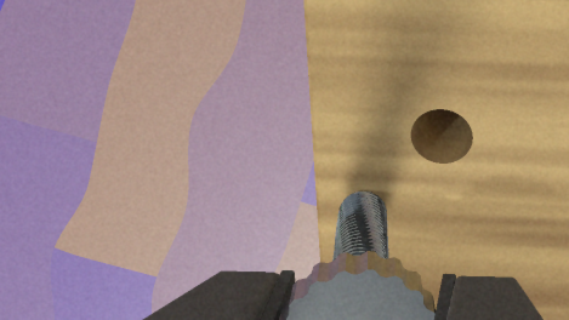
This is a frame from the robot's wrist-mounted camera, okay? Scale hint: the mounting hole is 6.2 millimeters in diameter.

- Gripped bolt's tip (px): [362, 213]
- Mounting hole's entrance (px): [441, 136]
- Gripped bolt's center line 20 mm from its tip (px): [359, 292]
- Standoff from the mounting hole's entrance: 0.9 mm
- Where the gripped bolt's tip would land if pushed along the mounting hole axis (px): [364, 208]
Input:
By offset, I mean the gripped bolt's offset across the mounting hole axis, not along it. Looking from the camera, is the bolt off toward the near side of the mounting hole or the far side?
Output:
Far side
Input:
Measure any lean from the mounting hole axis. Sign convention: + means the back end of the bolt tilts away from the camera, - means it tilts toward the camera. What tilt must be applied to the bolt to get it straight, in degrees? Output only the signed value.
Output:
+17.8
